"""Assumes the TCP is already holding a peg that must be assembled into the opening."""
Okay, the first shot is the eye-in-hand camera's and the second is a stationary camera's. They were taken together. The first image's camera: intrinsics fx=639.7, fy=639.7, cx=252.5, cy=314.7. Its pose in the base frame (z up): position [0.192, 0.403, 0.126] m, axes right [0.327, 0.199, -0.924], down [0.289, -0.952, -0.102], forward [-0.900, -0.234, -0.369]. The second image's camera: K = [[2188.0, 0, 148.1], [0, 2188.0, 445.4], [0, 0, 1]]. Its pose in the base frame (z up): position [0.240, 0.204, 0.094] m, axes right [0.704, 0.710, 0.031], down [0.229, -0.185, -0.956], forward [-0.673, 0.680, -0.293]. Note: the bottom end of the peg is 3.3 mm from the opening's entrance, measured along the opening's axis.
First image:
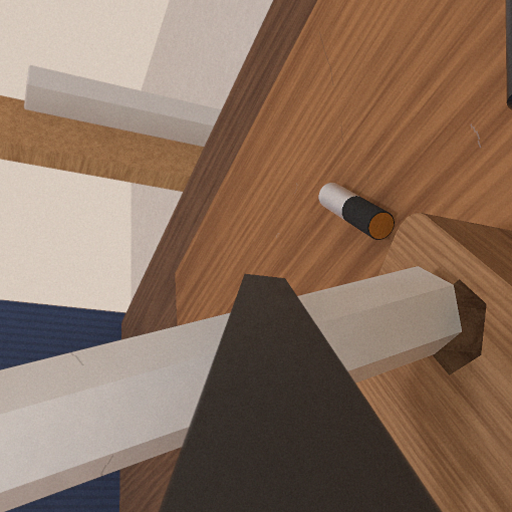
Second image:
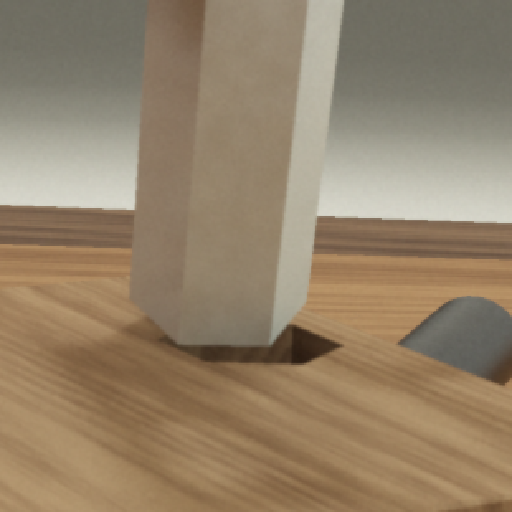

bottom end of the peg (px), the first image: x=426, y=310
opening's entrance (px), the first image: x=454, y=327
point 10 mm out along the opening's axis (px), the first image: x=415, y=322
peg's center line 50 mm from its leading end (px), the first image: x=238, y=368
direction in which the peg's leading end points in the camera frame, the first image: [0.82, -0.21, 0.54]
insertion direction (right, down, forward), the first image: [0.92, 0.10, 0.37]
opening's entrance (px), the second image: x=250, y=342
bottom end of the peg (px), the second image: x=218, y=300
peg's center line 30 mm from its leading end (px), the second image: x=240, y=60
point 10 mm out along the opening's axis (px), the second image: x=254, y=252
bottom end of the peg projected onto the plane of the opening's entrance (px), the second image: x=216, y=328
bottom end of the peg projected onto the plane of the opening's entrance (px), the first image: x=438, y=312
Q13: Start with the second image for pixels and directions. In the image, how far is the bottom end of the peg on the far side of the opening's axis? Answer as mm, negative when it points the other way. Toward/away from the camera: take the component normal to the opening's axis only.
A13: 5.5
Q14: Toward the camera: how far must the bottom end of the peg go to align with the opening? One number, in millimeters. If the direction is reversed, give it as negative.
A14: 5.5
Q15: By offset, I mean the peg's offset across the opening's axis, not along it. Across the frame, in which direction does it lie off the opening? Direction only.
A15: left
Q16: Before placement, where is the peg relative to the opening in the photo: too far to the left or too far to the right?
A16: It's too far to the left.
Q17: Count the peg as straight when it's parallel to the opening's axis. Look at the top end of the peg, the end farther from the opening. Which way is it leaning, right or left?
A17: Right
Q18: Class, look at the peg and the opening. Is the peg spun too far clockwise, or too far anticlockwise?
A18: anticlockwise
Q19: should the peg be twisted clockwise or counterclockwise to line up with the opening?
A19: clockwise
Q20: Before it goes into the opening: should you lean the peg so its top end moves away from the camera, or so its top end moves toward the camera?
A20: away
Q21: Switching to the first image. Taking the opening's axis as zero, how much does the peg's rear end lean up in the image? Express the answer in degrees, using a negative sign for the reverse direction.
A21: -17
